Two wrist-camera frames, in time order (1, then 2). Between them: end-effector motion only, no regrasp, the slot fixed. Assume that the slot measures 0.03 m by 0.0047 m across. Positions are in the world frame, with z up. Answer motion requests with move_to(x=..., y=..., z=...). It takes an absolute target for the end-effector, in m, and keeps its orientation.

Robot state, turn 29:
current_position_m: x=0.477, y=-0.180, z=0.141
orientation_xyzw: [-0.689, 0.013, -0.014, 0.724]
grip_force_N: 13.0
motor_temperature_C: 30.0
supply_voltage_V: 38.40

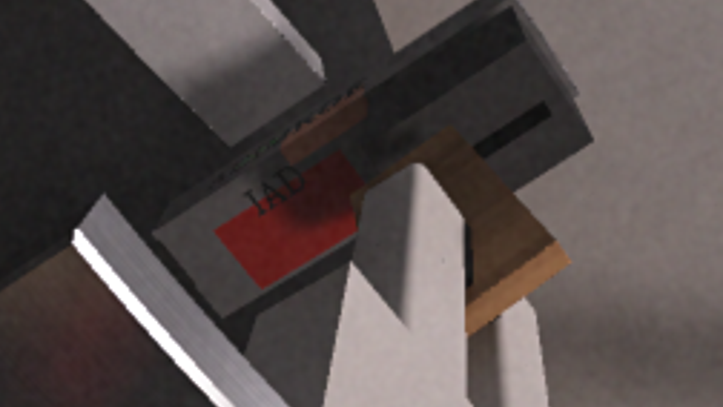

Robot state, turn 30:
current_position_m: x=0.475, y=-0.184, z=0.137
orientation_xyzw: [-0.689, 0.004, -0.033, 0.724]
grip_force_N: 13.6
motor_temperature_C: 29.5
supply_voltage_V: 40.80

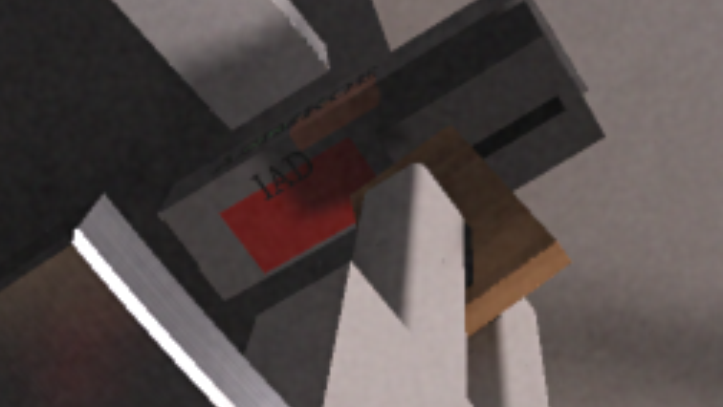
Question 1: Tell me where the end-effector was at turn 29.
x=0.477, y=-0.180, z=0.141
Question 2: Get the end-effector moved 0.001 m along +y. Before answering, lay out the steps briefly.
Now at x=0.475, y=-0.184, z=0.137
Move by x=0.000, y=0.001, z=0.000
x: 0.475 + 0.000 = 0.475
y: -0.184 + 0.001 = -0.183
z: 0.137 + 0.000 = 0.137
Answer: move_to(x=0.475, y=-0.183, z=0.137)
